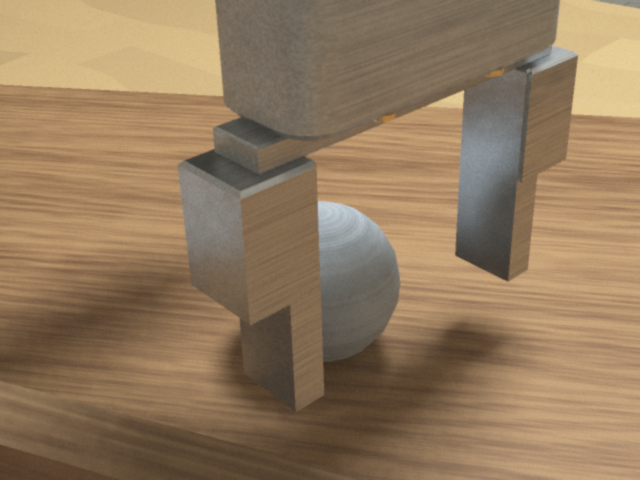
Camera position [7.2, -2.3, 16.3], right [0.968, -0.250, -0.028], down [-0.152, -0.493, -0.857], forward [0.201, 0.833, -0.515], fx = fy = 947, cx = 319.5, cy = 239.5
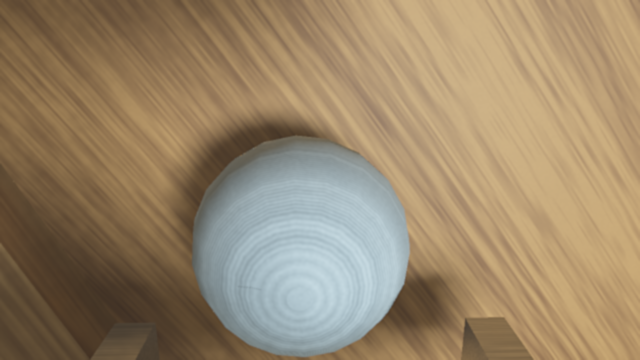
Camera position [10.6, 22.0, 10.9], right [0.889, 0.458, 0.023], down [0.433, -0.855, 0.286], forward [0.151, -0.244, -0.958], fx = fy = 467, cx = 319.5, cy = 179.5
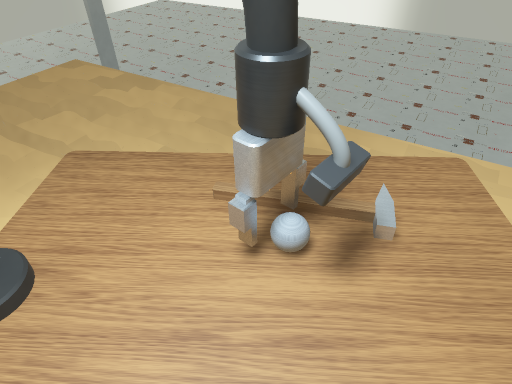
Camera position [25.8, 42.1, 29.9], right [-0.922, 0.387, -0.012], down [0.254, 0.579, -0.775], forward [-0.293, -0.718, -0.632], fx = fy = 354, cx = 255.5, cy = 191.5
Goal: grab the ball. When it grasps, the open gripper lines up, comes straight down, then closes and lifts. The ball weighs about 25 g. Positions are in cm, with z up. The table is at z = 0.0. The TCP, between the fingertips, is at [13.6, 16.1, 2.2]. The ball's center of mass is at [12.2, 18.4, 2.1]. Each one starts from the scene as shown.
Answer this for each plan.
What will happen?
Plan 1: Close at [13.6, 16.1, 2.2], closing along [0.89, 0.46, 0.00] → It slips out as the fingers close.
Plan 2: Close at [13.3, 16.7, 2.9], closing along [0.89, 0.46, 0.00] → It slips out of the fingers as they lift.
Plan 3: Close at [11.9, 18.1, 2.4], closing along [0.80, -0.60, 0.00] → It's held firmly, and lifts cleanly.
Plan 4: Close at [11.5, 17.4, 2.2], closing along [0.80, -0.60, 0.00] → It's held firmly, and lifts cleanly.
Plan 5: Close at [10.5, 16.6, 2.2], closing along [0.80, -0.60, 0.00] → A finger catches its edge, and pushes it aside.
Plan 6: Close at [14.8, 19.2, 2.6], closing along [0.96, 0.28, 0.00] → A finger hits the ball on the way in.
